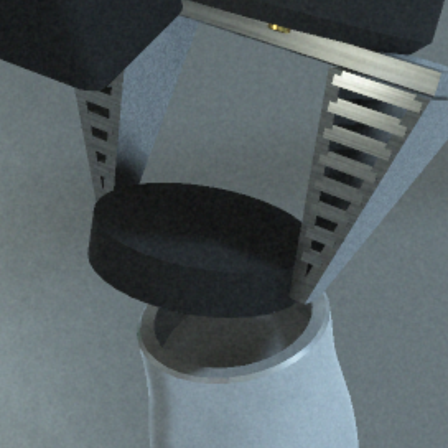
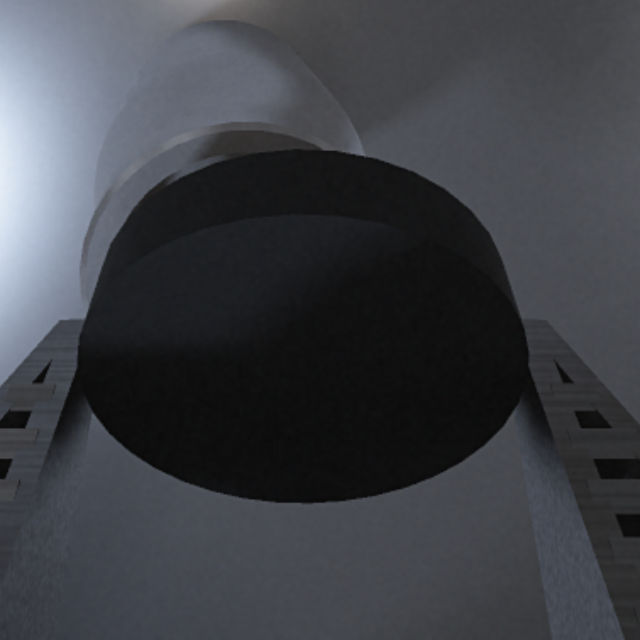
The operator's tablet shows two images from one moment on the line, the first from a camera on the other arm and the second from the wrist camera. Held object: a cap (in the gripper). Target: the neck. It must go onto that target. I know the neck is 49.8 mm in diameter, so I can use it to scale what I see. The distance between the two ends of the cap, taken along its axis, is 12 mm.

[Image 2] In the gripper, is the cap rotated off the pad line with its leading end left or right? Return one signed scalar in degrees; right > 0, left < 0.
0
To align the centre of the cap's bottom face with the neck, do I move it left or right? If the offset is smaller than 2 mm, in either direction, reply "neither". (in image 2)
Left
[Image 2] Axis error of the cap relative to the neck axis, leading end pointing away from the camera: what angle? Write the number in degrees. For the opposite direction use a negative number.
-19
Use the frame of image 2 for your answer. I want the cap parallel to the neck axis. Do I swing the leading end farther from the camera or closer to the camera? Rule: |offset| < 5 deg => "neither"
Farther
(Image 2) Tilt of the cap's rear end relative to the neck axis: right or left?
Left
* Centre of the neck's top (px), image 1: (233, 313)
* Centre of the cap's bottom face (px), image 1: (199, 266)
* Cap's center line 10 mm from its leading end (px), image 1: (205, 230)
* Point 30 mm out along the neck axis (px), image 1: (216, 216)
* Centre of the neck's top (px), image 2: (244, 279)
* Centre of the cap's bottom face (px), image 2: (303, 311)
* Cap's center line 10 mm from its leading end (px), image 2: (303, 372)
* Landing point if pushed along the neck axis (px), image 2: (291, 267)
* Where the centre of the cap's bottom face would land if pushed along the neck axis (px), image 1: (207, 309)
